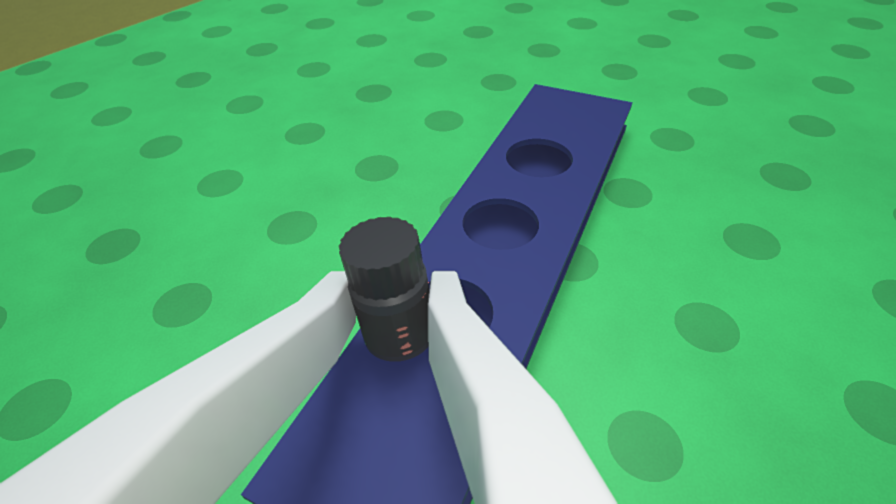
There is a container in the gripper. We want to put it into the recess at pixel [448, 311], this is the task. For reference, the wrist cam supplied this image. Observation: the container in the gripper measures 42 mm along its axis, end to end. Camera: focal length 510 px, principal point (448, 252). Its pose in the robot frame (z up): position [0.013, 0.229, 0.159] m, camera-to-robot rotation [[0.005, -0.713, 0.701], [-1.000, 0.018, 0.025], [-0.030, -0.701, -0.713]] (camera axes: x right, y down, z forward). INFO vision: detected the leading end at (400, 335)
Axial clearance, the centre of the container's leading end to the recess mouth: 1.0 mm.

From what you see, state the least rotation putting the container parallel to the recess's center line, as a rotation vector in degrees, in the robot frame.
[3, -4, 0]
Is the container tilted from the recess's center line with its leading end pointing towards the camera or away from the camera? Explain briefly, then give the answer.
If it were straight, the container would be seen about 36° from end-on
It's seen about 40° from end-on
Its top leans 40 - 36 = 4° away from the camera, so its leading end points towards the camera
=> Towards
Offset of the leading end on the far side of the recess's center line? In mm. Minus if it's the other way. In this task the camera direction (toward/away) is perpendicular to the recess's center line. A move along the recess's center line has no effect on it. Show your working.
Leading end at (400, 335), recess at (448, 311)
Gap along the axis ≈ 1.0 mm
Pushed straight in, it lands at (400, 337)
Its miss has a component of 20.7 px towards the camera
Scale that way ≈ 2.36 px/mm
Offset = 20.7 / 2.36 = 8.8 mm
=> -8.8
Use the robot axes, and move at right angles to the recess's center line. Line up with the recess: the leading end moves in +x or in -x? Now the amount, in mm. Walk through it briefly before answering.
Move right ≈ 17.0 mm, along [0.12, -0.99, 0.00]
Move away from the camera ≈ 8.7 mm, along [0.99, 0.12, 0.00]
x: 17.0 × 0.12 + 8.7 × 0.99 = 10.7 mm
=> 10.7 mm +x
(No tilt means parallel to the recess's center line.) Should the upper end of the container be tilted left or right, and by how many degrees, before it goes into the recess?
Right, 3 degrees
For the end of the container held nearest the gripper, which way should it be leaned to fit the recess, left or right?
right
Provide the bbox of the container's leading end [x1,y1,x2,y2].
[371, 313, 429, 360]
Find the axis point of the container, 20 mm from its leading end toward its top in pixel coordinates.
(391, 294)
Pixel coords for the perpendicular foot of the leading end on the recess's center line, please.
(448, 309)
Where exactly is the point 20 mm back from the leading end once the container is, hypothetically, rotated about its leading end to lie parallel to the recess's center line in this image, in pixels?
(394, 297)
